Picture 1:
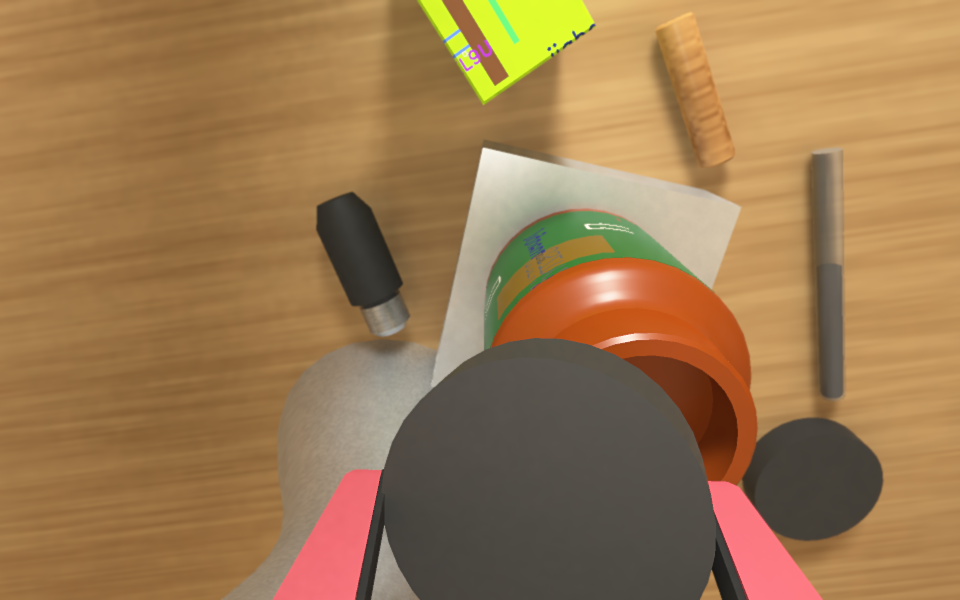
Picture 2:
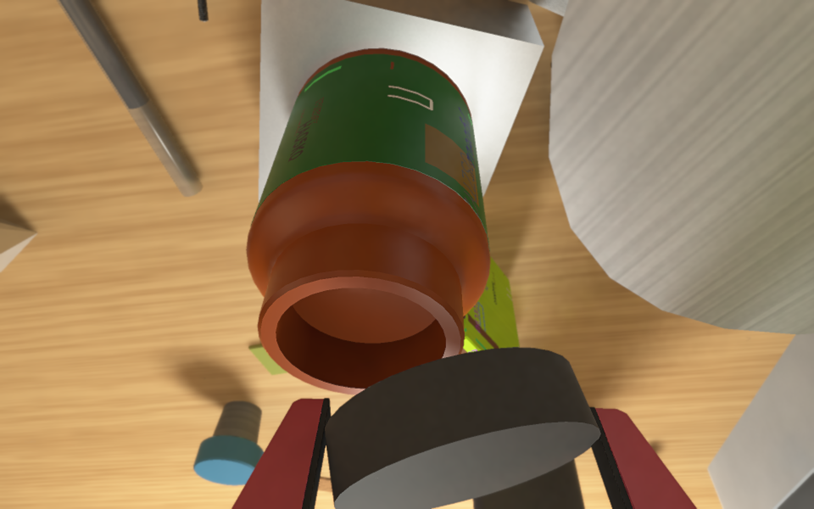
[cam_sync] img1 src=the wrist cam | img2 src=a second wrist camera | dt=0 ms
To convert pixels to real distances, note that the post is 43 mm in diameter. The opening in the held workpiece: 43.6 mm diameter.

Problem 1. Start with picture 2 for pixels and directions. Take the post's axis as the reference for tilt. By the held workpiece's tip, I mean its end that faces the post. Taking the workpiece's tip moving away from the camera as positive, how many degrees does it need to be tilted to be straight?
9.0°

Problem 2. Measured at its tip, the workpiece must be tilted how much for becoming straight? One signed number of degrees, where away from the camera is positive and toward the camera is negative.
+9.0°

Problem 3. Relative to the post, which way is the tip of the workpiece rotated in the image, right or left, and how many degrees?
Left, 14.4 degrees

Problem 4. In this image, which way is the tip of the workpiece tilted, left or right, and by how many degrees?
Left, 14.4 degrees

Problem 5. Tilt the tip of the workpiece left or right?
Right

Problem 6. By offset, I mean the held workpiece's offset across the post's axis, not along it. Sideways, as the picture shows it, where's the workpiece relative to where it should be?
Too far right

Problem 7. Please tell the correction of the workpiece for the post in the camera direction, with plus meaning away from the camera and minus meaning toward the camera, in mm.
-1 mm
